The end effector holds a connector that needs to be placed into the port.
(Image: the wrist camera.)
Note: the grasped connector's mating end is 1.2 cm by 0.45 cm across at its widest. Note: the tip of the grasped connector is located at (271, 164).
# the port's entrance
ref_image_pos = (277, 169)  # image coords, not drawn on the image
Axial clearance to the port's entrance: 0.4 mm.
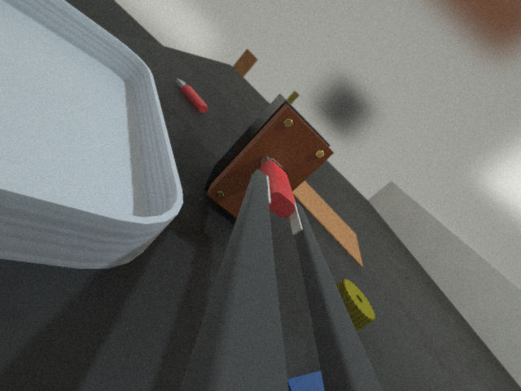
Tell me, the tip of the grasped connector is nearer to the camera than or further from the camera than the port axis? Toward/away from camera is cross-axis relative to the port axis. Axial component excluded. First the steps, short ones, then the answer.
Tip at (271, 164), port at (277, 169)
Gap along the axis ≈ 0.4 mm
Pushed straight in, it lands at (271, 164)
Its miss has a component of 5.5 px nearer to the camera
Scale that way ≈ 1.73 px/mm
Offset = 5.5 / 1.73 = 3.2 mm
=> Nearer
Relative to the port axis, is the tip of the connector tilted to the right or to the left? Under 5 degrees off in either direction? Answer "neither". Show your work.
Tip at (271, 164)
30 mm back along its center line: (276, 188)
If it were straight, that would be at (274, 187)
The difference has a component of 1.7 px to the right
At about 2.27 px/mm, that's 1.7 / 2.27 = 0.7 mm
Its back end leans asin(0.7 / 30) = 1° that way, so its tip points to the left
=> neither
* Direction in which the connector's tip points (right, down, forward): [-0.04, -0.44, 0.90]
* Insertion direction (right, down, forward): [-0.01, -0.42, 0.91]
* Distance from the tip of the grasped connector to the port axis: 4.1 mm
